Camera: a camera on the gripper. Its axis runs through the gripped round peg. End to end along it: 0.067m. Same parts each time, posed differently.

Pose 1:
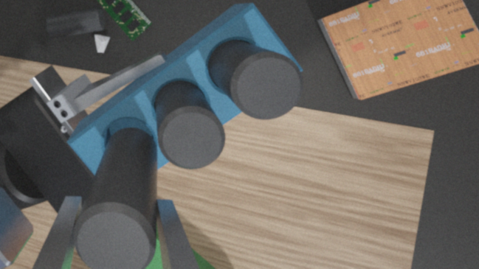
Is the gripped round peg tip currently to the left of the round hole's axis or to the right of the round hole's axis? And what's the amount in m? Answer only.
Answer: right, 0.0022 m
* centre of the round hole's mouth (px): [128, 143]
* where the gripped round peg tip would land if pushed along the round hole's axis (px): [132, 144]

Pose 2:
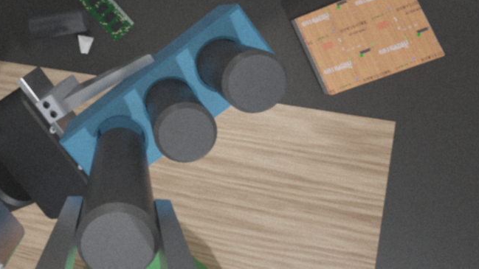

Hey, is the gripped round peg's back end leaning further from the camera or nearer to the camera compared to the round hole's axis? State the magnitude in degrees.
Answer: 0 deg

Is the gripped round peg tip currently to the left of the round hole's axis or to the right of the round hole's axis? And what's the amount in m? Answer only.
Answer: 0.0000 m

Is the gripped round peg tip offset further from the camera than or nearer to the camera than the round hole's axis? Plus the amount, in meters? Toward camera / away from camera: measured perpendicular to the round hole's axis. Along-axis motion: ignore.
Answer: 0.0000 m
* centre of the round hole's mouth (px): [120, 141]
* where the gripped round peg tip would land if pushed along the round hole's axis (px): [120, 141]

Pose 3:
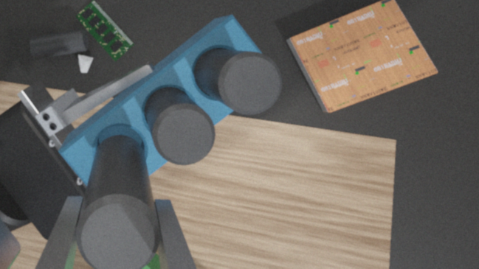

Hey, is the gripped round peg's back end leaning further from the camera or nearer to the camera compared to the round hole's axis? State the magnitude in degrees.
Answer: nearer, 1 deg

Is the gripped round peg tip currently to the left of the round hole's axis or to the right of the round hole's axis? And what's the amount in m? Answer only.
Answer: 0.0000 m

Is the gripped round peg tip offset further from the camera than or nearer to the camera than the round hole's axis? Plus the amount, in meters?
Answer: further, 0.0006 m
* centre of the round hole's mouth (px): [120, 150]
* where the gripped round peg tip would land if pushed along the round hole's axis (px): [120, 151]

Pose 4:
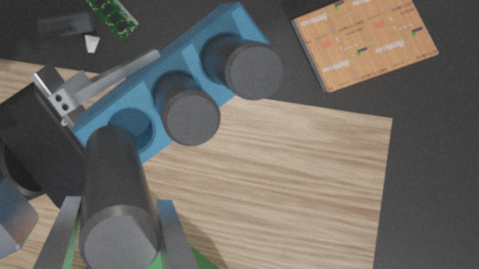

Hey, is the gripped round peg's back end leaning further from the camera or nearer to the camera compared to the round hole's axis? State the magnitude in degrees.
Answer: further, 2 deg

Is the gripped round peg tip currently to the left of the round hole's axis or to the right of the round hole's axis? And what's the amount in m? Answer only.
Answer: left, 0.0103 m
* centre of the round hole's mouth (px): [129, 131]
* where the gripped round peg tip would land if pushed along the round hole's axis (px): [112, 130]

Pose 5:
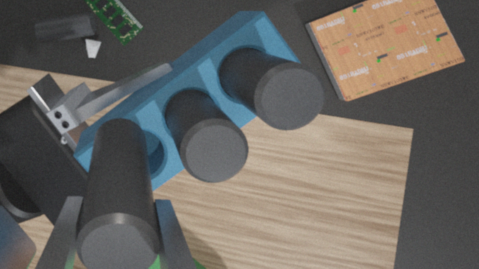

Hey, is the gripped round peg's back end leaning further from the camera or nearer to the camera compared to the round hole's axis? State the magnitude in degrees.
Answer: further, 7 deg

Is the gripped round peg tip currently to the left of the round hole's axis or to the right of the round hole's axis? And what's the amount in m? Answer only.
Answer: left, 0.0096 m

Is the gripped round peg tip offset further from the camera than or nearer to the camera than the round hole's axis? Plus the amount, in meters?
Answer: nearer, 0.0102 m
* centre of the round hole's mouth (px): [138, 155]
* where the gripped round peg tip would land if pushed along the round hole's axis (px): [120, 138]
